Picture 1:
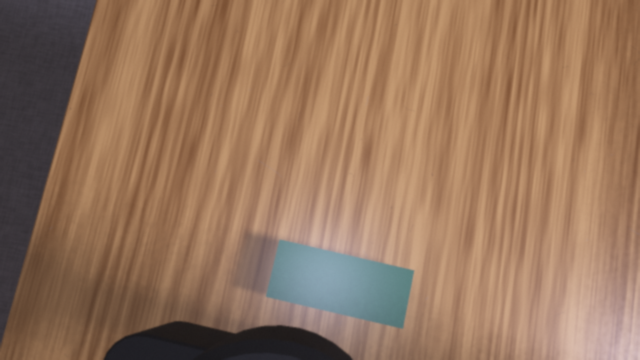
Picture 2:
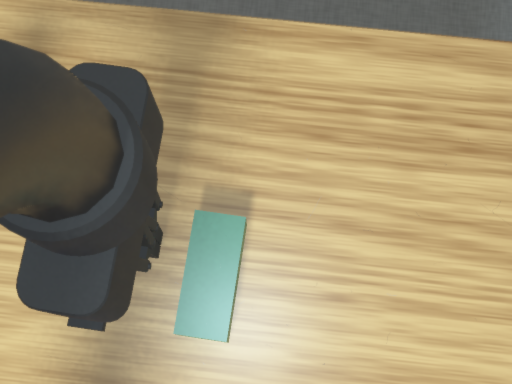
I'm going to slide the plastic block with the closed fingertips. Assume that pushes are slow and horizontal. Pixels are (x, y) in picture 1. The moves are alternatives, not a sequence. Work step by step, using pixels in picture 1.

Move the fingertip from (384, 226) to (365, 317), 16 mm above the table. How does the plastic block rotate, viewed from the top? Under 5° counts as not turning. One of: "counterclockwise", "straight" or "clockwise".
Center of mass: (339, 283)
Looking along the push, its line passes 20 mm left of the center of mass.
Pushing on the left turns it clockwise.
Answer: clockwise

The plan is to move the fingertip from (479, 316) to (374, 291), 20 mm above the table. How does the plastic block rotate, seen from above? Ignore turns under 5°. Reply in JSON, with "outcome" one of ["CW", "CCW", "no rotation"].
Center of mass: (339, 283)
The line of the push goes through the center of mass.
That leaves almost no lever to turn it.
Answer: {"outcome": "no rotation"}

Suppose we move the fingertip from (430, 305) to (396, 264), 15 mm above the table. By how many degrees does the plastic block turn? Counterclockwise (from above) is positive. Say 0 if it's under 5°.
Center of mass: (339, 283)
Looking along the push, its line passes 36 mm right of the center of mass.
Pushing on the right turns it counterclockwise.
Answer: 16
